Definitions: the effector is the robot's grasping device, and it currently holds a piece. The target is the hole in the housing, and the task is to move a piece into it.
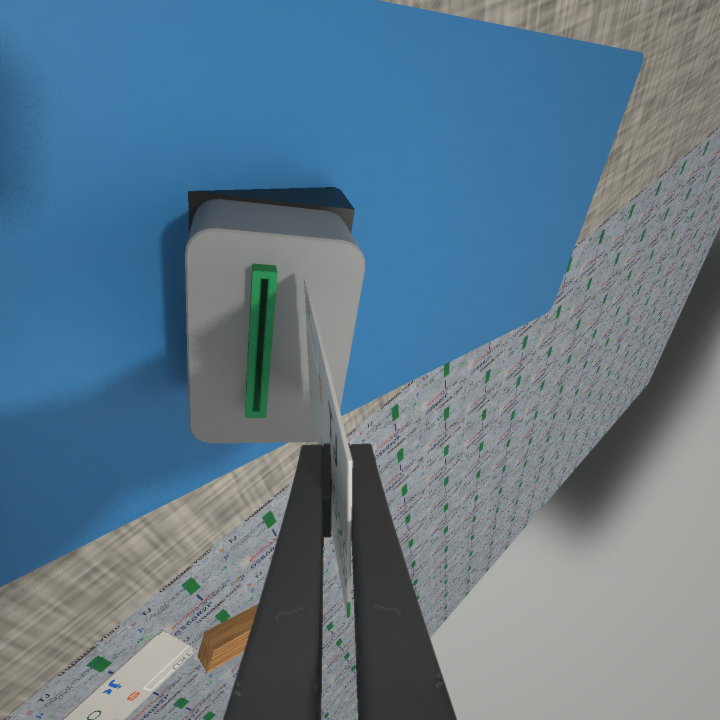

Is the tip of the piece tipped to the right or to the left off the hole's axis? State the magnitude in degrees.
right, 0.9 degrees
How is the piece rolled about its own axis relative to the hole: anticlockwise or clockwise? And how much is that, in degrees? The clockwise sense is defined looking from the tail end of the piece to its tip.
anticlockwise, 8.5 degrees
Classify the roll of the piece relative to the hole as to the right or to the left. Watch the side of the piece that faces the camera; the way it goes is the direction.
left
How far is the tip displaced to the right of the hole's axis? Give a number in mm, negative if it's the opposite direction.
17.4
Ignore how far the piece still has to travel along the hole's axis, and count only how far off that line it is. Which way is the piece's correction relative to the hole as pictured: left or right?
Left
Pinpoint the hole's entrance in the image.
(260, 351)
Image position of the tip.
(308, 346)
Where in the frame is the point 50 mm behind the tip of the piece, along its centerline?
(327, 439)
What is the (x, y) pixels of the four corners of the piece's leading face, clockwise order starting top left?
(304, 281), (306, 281), (312, 401), (310, 402)
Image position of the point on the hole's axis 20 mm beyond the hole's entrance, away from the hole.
(262, 382)
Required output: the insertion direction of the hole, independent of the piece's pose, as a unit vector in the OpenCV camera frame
[-0.21, -0.53, 0.82]
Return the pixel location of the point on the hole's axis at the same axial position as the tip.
(260, 353)
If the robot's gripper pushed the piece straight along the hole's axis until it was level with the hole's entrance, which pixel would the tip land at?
(308, 344)
